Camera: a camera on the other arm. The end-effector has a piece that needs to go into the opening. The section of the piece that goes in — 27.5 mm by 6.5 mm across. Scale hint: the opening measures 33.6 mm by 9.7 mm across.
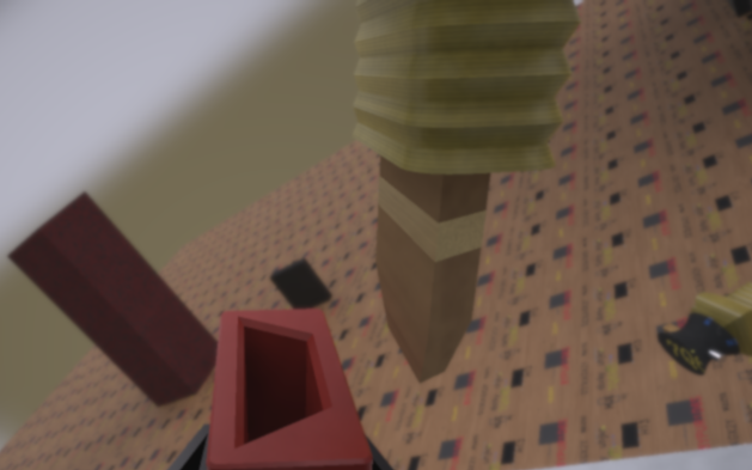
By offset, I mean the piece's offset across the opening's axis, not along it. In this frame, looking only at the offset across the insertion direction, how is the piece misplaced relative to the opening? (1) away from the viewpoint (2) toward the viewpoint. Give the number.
1

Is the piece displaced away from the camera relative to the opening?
Yes

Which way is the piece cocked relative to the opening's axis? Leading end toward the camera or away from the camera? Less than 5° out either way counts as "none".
none

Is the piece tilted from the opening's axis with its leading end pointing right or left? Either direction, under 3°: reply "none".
none

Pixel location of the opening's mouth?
[279, 366]

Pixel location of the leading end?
[416, 351]

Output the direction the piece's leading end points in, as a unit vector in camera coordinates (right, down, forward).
[0.03, 0.89, 0.45]

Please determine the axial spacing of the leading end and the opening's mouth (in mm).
2

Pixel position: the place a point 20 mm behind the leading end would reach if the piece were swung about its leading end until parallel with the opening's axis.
[433, 204]

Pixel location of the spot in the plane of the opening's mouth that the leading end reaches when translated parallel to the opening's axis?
[415, 362]

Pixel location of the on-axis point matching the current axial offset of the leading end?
[279, 355]
